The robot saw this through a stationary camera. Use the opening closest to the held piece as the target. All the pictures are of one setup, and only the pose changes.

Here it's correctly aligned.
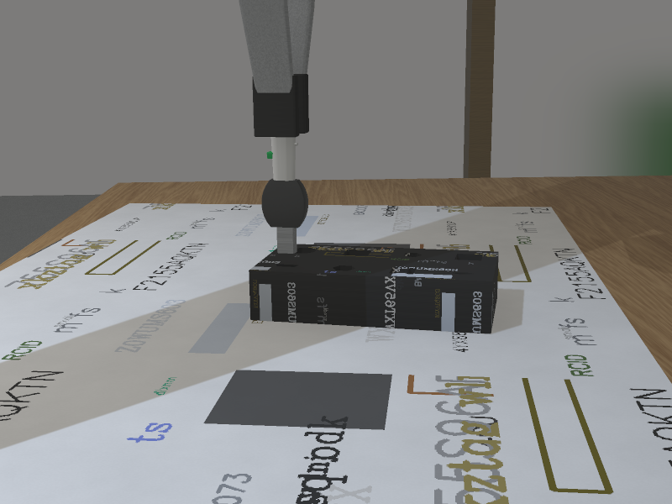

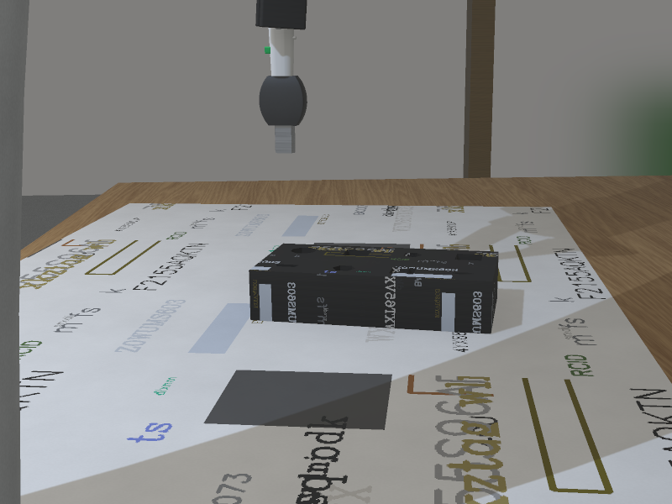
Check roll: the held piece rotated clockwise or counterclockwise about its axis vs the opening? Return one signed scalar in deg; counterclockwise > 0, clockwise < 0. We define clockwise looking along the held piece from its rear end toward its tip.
0

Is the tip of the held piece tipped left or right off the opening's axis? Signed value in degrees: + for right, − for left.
0

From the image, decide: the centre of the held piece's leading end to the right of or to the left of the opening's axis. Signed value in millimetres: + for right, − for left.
0

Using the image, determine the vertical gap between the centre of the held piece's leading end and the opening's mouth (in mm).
62 mm

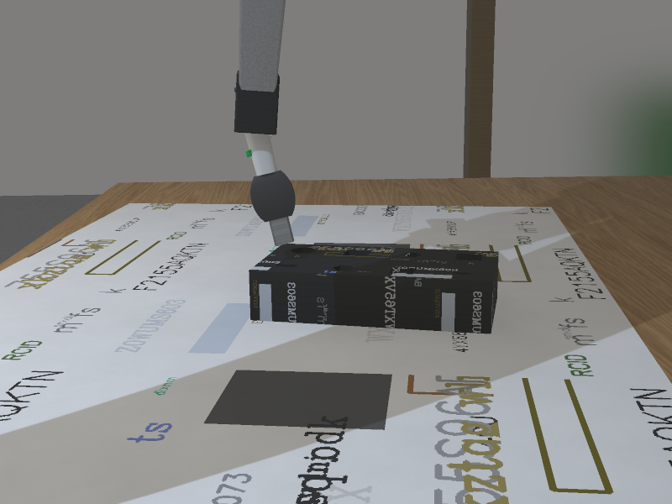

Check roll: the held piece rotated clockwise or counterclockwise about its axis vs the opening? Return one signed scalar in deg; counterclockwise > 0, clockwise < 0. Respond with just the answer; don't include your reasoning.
18

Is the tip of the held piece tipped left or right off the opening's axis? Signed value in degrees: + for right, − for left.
13

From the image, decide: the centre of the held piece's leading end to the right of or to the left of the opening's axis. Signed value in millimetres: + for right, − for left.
-1

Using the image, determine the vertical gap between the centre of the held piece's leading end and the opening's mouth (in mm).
10 mm

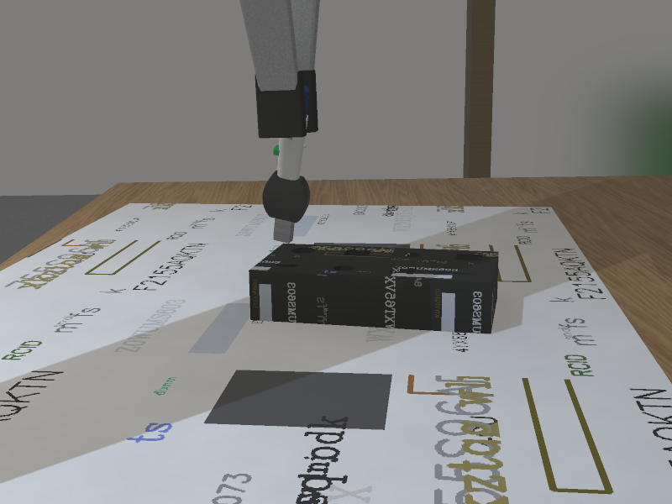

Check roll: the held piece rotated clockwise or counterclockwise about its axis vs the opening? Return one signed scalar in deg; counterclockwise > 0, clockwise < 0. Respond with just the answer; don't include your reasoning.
0

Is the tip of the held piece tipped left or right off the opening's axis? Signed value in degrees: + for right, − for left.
-6

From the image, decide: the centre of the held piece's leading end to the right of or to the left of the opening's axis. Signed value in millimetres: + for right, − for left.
-2

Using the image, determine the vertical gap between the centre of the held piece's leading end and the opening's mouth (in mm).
14 mm

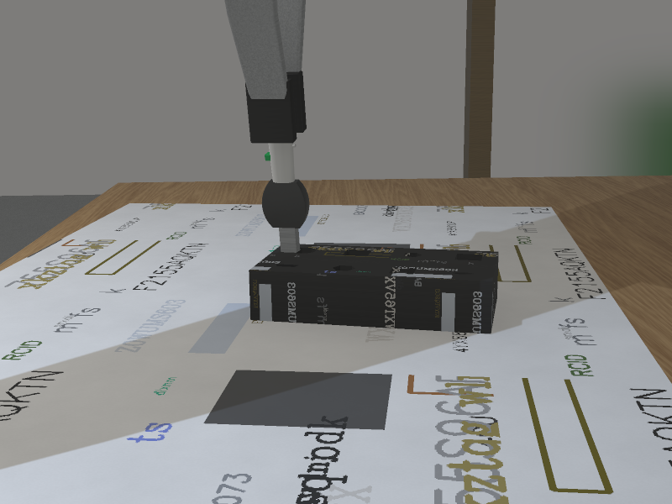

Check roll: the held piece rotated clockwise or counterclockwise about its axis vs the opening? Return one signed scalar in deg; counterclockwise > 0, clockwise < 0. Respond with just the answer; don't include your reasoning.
-1

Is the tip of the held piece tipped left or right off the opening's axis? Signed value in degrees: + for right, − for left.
3

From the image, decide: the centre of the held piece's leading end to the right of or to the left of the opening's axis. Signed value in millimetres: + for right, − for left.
2

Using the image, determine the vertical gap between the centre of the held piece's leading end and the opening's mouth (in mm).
8 mm

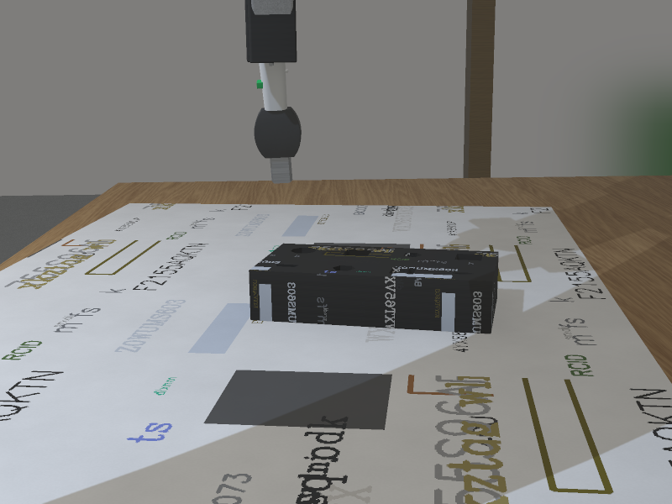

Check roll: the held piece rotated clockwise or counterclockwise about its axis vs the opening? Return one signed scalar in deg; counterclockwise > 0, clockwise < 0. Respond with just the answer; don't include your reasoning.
12

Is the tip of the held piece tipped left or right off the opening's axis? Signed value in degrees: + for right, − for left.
3

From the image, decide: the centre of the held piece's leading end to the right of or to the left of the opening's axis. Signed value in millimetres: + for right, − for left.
-1

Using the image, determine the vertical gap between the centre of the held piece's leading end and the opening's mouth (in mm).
47 mm

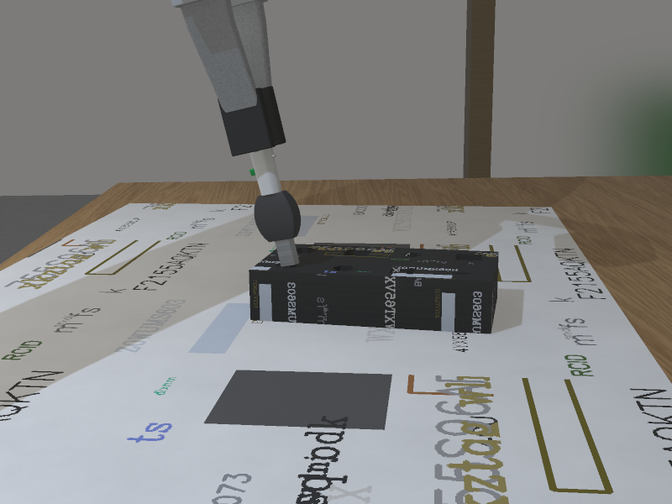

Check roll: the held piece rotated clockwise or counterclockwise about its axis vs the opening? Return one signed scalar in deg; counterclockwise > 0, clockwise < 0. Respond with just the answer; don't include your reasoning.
-13

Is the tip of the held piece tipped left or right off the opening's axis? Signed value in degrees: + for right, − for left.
12

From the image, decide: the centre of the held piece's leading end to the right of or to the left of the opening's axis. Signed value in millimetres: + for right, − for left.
2

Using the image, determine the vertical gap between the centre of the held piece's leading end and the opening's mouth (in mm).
1 mm

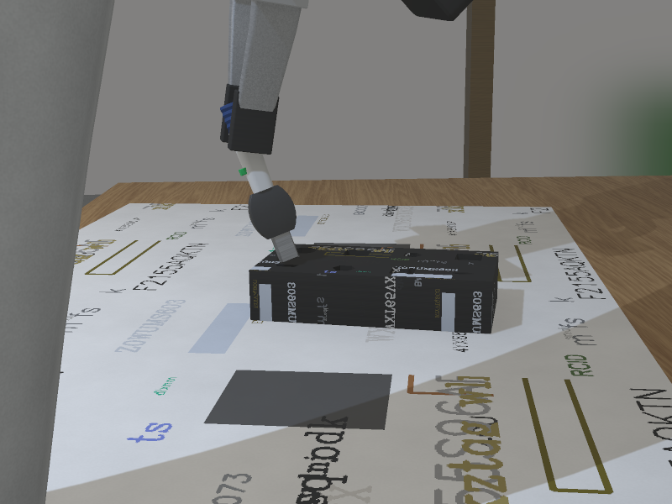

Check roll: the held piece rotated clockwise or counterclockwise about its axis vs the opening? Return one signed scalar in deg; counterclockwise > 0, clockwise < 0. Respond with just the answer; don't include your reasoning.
30

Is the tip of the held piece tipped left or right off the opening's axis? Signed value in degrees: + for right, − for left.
19

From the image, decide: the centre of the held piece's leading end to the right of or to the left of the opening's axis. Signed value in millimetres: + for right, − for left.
2

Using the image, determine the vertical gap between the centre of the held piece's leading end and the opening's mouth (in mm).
4 mm
